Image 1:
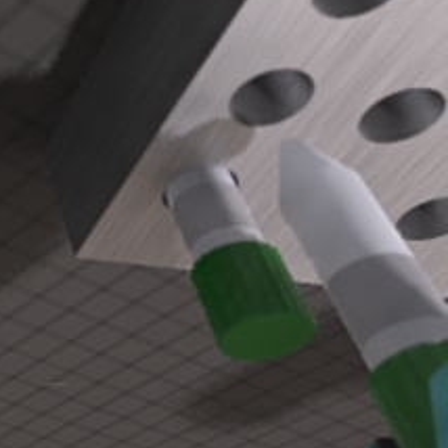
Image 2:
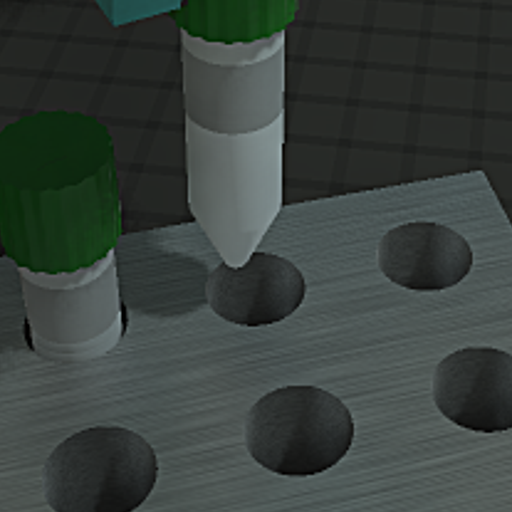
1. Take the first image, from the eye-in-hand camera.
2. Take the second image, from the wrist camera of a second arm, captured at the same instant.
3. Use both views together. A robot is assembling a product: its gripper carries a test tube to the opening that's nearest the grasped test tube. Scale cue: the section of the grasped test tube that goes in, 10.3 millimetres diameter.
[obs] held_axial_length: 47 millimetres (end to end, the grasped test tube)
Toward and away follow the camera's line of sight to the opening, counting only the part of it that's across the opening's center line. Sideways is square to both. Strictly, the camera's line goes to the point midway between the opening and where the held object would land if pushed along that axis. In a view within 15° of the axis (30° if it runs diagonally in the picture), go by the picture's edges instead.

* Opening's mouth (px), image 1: (270, 98)
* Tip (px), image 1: (289, 143)
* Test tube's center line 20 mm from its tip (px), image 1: (359, 258)
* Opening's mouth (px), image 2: (255, 288)
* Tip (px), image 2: (236, 259)
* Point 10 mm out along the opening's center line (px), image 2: (253, 227)
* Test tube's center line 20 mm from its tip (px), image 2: (234, 125)
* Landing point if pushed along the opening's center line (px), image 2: (237, 299)
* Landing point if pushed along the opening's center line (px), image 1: (269, 111)

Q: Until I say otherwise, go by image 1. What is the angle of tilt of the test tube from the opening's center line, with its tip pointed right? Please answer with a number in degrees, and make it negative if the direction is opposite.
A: -1

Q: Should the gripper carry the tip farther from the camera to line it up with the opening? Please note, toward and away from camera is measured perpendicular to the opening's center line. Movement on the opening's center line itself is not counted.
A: No

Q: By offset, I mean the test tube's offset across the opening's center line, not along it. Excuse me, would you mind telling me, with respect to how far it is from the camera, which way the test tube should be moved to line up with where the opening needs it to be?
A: Nearer the camera

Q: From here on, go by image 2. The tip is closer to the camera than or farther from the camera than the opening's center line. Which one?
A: Closer

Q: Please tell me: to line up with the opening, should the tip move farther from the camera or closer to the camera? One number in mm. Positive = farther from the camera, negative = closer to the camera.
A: 1.7
